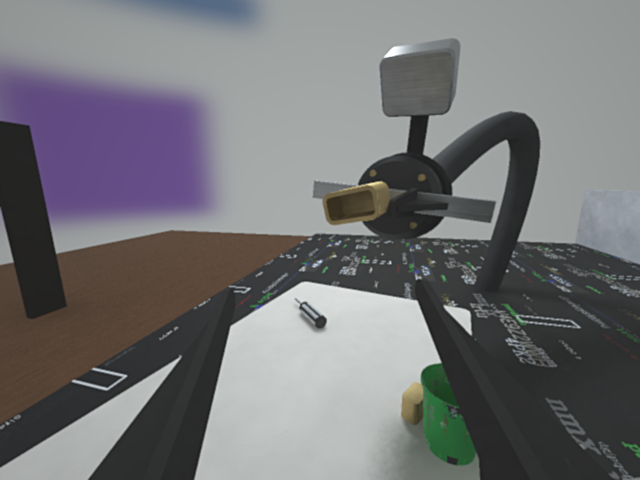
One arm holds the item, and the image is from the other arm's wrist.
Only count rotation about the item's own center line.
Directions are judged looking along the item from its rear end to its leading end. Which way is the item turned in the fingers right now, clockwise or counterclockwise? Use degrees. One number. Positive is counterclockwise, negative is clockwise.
-18
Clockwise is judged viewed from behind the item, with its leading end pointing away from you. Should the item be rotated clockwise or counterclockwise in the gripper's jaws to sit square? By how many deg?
Counterclockwise, 18°
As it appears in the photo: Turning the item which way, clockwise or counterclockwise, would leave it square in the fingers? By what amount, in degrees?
Clockwise, 18°
